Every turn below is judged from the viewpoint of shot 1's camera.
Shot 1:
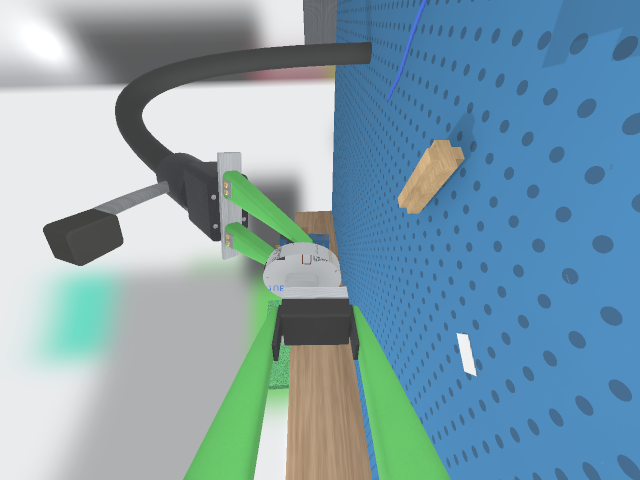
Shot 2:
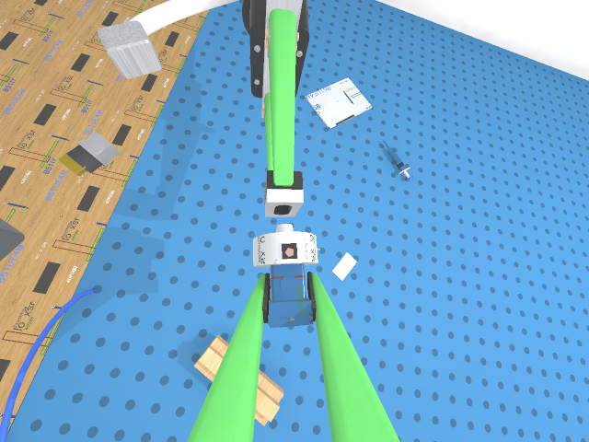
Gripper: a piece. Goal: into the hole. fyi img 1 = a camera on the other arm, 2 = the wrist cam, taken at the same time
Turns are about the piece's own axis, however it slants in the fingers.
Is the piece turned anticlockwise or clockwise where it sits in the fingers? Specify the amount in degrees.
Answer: 5.7° anticlockwise
